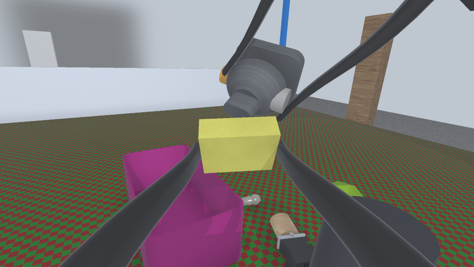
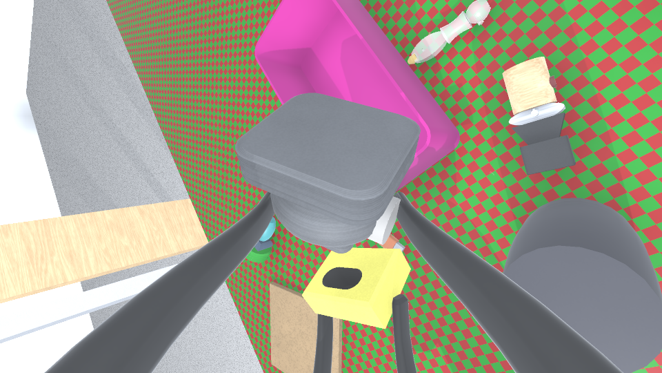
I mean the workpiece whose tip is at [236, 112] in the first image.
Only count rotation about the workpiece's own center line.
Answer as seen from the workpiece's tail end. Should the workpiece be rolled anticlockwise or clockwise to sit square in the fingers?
anticlockwise
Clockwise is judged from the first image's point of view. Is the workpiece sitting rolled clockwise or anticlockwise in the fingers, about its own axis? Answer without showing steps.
anticlockwise
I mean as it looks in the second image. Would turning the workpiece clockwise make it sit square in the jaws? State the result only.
no
